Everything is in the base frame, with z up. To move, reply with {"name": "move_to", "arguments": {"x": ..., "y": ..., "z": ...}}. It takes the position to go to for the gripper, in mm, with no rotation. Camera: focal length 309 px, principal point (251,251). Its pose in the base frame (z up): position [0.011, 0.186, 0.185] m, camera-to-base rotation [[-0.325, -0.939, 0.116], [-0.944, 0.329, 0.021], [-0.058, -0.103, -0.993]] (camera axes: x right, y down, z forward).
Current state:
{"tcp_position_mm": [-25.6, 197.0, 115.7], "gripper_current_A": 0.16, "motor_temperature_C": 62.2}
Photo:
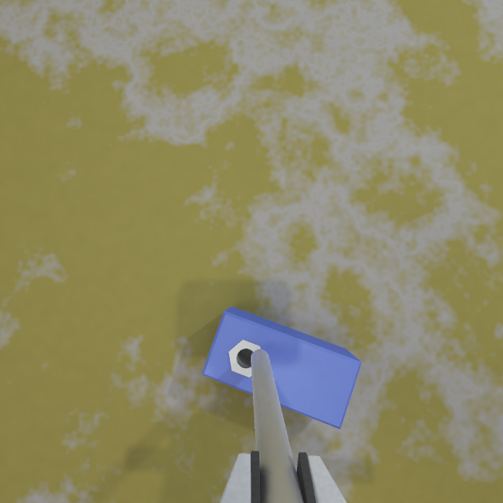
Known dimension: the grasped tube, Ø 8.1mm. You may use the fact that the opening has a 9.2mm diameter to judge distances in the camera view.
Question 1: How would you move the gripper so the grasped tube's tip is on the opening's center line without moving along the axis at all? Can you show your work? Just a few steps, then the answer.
Now at [-25.6, 197.0, 115.7]
Move by [-0.2, 7.4, 0.0]
x: -25.6 - 0.2 = -25.8
y: 197.0 + 7.4 = 204.4
z: 115.7 + 0.0 = 115.7
So: {"name": "move_to", "arguments": {"x": -25.8, "y": 204.4, "z": 115.7}}
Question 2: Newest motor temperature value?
62.2 C
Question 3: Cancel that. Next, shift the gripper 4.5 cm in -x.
{"name": "move_to", "arguments": {"x": -70.6, "y": 197.0, "z": 115.7}}
